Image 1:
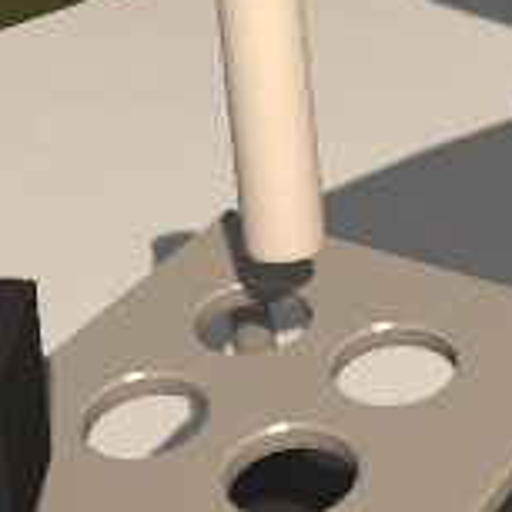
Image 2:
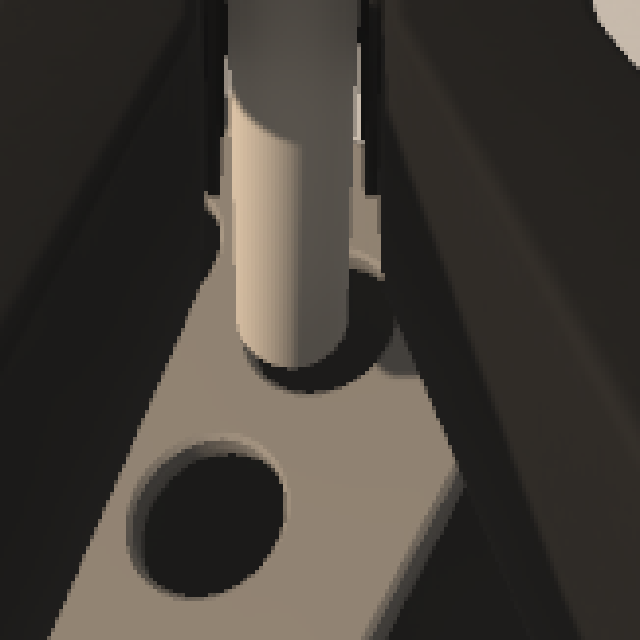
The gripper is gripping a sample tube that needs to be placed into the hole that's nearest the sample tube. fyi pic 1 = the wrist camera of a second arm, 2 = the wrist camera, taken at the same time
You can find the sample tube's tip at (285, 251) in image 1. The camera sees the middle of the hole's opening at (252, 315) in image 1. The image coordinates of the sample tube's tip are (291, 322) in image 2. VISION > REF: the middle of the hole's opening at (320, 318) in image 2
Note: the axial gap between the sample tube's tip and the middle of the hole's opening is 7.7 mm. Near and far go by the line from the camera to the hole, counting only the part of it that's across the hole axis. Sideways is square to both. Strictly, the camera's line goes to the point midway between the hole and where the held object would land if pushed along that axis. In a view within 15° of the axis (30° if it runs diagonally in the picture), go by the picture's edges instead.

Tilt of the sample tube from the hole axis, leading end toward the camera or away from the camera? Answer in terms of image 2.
away
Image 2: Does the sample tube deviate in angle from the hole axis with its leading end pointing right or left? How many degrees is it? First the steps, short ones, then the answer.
Leading end at (291, 322)
30 mm back along its center line: (292, 89)
If it were straight, that would be at (156, 101)
The difference has a component of 122.0 px right
At about 15.24 px/mm, that's 122.0 / 15.24 = 8.0 mm
Its top leans asin(8.0 / 30) = 15° that way, so its leading end points left
So: 15 degrees left
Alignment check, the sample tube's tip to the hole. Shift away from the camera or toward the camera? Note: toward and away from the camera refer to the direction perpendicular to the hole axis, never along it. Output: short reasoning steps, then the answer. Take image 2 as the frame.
Image 2: leading end at (291, 322), hole at (320, 318)
Image 1: leading end at (285, 251), hole at (252, 315)
Let g be the gap along the axis, d the offset away from image 2's camera, and s the offset to the right in image 2
s ≈ -2.0 mm
In image 2 it looks 0.9 mm out along the axis: 0.55 g + 0.83 d + 0.01 s = 0.9
In image 1 it looks 5.8 mm out along the axis: 0.81 g - 0.16 d + 0.56 s = 5.8
Solving: g = 7.7 mm, d = -4.0 mm
So: away
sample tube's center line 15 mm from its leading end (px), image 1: (270, 105)
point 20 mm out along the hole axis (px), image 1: (223, 149)
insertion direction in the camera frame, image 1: [0.12, 0.84, 0.53]
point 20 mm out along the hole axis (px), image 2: (240, 184)
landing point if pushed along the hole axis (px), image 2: (321, 370)
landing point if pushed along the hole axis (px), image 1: (295, 312)
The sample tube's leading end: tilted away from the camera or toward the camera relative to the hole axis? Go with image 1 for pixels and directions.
toward
